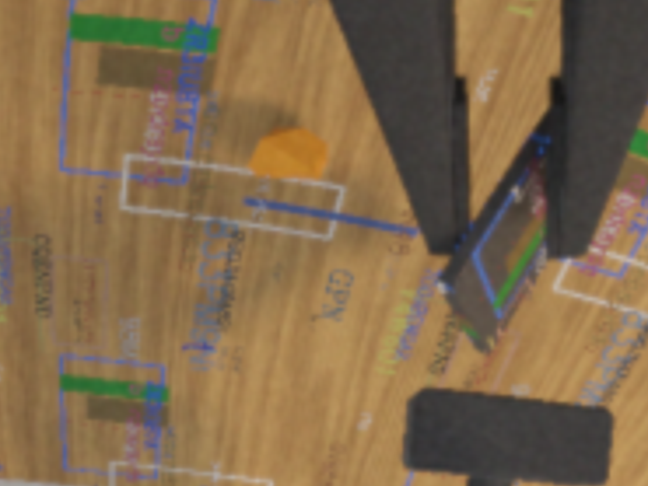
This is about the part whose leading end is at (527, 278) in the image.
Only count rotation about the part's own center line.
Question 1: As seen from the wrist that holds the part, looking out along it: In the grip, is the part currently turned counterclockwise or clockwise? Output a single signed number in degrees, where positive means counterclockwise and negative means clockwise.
-29
